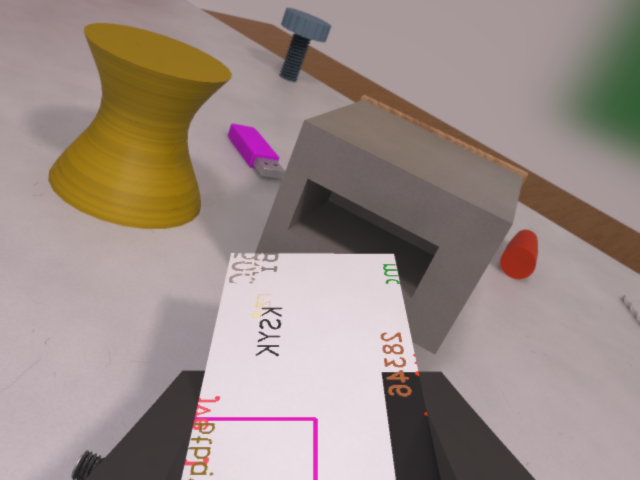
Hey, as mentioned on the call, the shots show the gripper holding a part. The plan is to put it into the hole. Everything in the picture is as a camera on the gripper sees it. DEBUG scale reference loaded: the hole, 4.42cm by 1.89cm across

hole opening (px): (359, 238)
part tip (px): (312, 278)
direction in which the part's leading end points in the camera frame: [-0.01, -0.54, 0.84]
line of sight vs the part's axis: 36.3 deg
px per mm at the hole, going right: 3.2
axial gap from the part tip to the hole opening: 29.2 mm
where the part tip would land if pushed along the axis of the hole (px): (347, 243)
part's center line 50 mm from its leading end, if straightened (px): (212, 379)

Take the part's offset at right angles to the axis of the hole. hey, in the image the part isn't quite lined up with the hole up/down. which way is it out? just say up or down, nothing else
down

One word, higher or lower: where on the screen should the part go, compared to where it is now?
higher

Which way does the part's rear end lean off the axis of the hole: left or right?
right

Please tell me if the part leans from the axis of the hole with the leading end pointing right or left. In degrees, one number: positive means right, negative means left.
-20.9

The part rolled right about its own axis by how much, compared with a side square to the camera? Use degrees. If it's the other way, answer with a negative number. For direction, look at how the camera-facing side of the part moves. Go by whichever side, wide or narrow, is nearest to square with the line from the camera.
0.0

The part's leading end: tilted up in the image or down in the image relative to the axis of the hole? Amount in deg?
up, 12.9 deg

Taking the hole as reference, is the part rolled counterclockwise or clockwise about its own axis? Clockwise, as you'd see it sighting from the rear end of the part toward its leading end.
counterclockwise

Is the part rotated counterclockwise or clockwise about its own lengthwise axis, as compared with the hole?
counterclockwise
